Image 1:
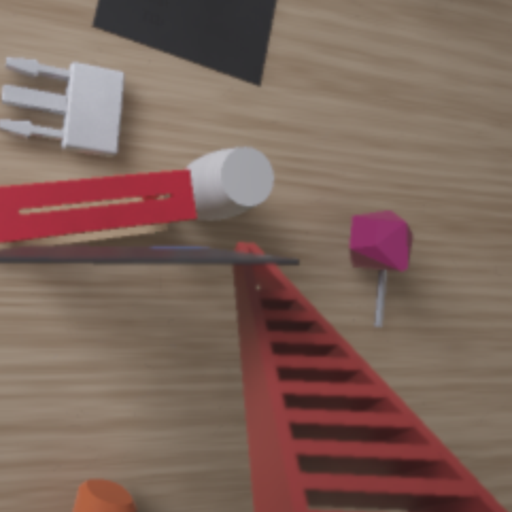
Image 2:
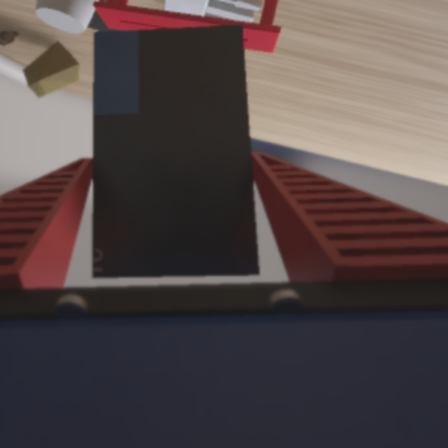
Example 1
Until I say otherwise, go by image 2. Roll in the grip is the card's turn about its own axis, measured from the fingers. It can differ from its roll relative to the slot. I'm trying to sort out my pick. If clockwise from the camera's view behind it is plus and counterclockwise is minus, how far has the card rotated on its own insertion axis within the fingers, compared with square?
-2°
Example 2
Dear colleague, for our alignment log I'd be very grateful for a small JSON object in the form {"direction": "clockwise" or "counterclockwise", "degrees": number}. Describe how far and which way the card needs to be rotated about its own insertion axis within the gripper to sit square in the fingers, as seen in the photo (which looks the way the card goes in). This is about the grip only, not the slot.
{"direction": "clockwise", "degrees": 2}
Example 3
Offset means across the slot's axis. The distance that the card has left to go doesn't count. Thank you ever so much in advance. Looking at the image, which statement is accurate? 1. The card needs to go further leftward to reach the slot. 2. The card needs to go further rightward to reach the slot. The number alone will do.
2
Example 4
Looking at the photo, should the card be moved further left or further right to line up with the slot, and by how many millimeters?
Further right, 5 mm
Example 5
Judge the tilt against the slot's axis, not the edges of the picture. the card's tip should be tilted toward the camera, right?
yes
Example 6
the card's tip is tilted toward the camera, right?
no
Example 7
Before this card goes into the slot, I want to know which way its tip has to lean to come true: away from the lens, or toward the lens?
Toward the lens
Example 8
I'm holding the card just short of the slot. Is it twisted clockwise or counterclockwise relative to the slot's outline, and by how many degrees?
Clockwise, 8 degrees.
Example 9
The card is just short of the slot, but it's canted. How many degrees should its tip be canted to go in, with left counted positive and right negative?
-15°
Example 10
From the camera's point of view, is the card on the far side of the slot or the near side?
The near side
